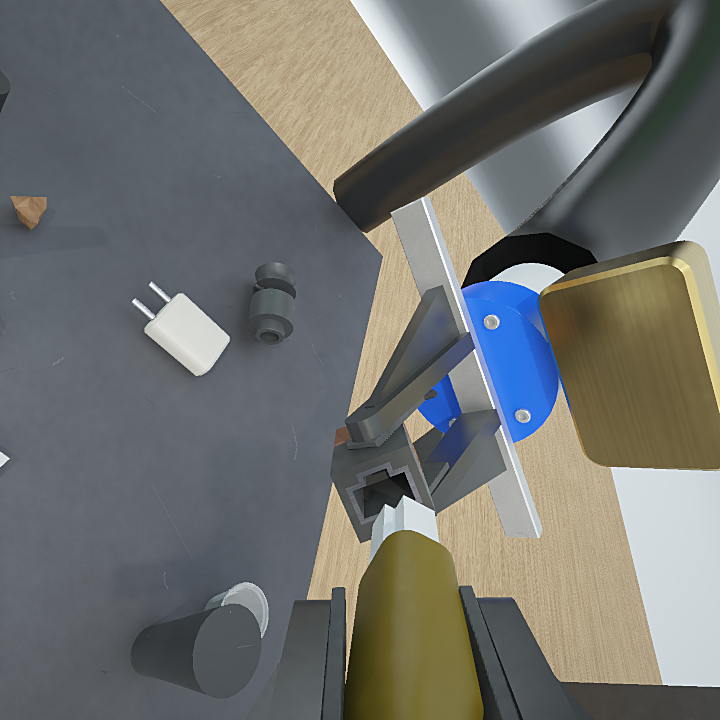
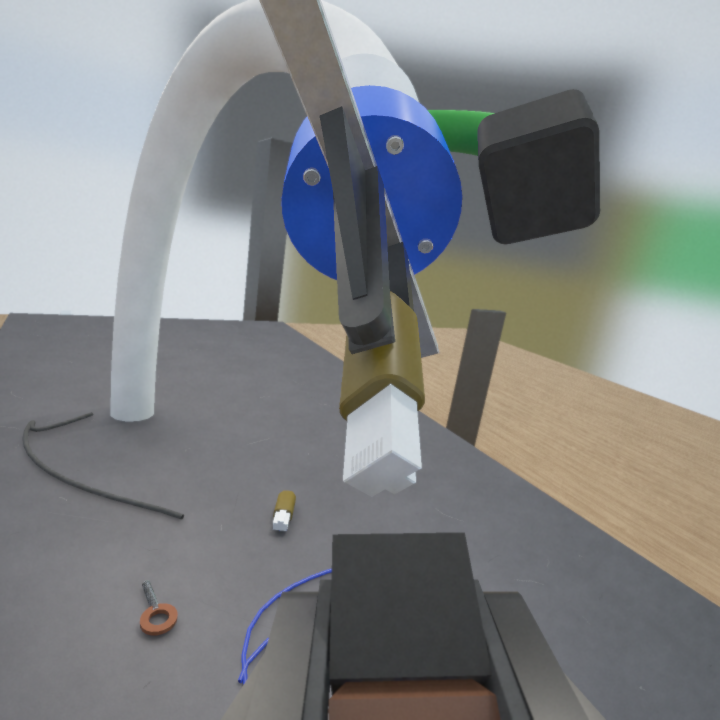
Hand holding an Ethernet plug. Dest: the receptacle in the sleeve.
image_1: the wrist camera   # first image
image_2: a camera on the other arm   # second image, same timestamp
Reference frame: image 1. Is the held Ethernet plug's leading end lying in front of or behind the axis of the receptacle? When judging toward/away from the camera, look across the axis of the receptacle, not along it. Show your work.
Image 1: leading end at [404, 527], receptacle at [384, 495]
Image 2: leading end at [381, 475], receptacle at [394, 560]
Let g be the gap along the axis, d the offset away from image 1's camera, and s the offset to the right in image 1
s ≈ 3.1 mm
In image 1 it looks 6.2 mm out along the axis: 0.46 g + 0.89 d - 0.03 s = 6.2
In image 2 it looks 12.6 mm out along the axis: 0.93 g - 0.05 d + 0.36 s = 12.6
Solving: g = 12.4 mm, d = 0.7 mm
Answer: behind
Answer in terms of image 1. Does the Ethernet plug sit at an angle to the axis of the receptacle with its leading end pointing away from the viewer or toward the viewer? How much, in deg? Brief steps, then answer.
If it were straight, the Ethernet plug would be seen about 31° from end-on
It's seen about 29° from end-on
Its back end leans 31 - 29 = 2° toward the viewer, so its leading end points away from the viewer
Answer: away, 2°
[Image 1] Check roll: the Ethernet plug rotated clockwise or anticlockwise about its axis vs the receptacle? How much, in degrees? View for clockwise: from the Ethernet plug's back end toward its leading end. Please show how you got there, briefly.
Across its leading end, its midline runs from [384, 516] to [424, 537]
Matched to the receptacle, that would run from [396, 506] to [412, 547]
So it's rolled about 41° anticlockwise
Answer: anticlockwise, 41°
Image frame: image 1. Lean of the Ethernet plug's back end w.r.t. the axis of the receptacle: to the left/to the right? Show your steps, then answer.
Leading end at [404, 527]
30 mm back along its center line: [407, 649]
If it were straight, that would be at [427, 656]
The difference has a component of 18.8 px to the left
At about 7.86 px/mm, that's 18.8 / 7.86 = 2.4 mm
Its back end leans asin(2.4 / 30) = 5° that way, so its leading end points to the right
Answer: left
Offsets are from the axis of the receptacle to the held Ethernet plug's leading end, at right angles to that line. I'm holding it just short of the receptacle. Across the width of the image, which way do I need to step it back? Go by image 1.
To the left.
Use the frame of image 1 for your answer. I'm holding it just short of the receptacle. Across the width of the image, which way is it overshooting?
To the right.
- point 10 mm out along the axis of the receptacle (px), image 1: [386, 519]
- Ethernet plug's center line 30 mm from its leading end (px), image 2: [381, 356]
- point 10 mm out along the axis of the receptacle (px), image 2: [389, 498]
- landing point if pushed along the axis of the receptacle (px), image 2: [386, 552]
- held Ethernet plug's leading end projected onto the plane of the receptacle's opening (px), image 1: [398, 496]
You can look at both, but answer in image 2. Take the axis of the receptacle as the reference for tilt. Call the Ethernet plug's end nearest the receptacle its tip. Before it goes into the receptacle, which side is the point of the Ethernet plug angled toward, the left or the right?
It's angled toward the left.
